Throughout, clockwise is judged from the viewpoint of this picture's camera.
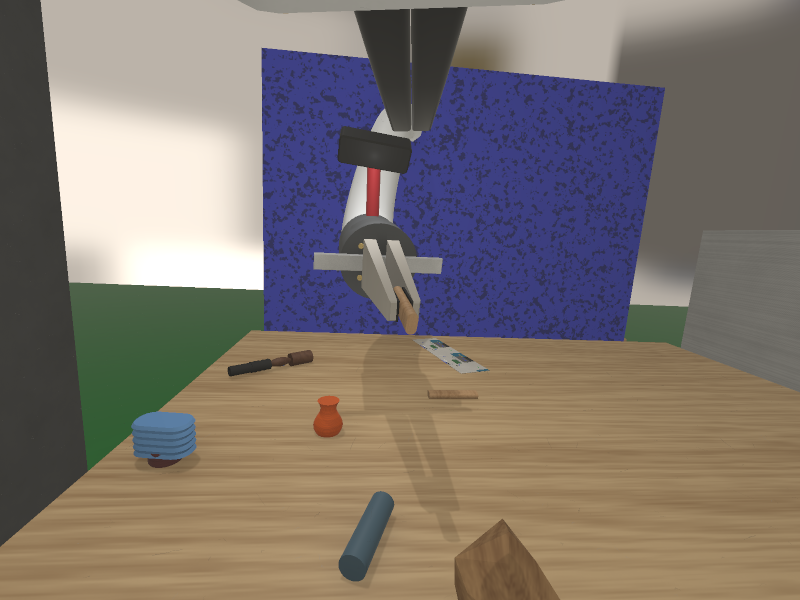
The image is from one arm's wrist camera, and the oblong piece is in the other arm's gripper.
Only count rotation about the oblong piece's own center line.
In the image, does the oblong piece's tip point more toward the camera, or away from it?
Toward

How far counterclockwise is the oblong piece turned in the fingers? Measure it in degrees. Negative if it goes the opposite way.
-4
